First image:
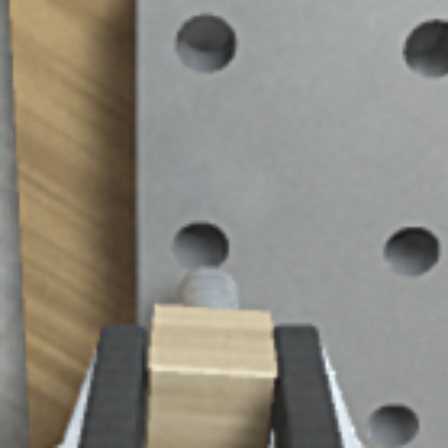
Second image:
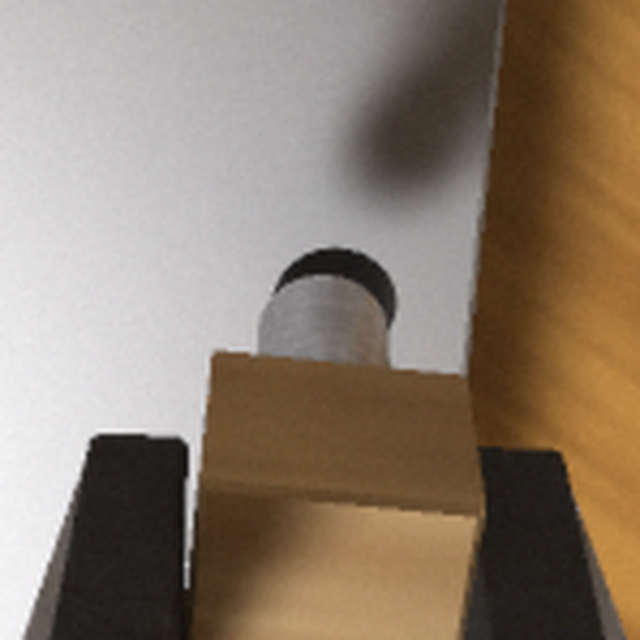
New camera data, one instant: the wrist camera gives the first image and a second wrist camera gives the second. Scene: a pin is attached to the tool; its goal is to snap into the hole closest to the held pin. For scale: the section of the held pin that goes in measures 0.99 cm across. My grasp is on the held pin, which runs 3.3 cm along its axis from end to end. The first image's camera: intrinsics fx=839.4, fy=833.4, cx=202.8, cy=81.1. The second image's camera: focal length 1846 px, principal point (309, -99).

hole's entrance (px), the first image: (200, 247)
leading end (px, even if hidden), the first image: (207, 290)
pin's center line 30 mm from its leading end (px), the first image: (208, 408)
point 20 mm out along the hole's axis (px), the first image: (200, 309)
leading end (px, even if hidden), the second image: (322, 328)
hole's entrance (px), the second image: (334, 303)
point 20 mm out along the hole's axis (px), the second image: (338, 445)
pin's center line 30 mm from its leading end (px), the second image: (326, 582)
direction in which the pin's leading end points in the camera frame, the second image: [0.00, -0.30, 0.95]
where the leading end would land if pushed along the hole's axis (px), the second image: (322, 269)
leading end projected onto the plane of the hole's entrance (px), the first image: (207, 263)
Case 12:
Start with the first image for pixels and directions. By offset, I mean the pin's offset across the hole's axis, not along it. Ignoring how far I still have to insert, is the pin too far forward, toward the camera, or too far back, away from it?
It's too far back.
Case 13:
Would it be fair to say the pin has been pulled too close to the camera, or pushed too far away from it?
pushed
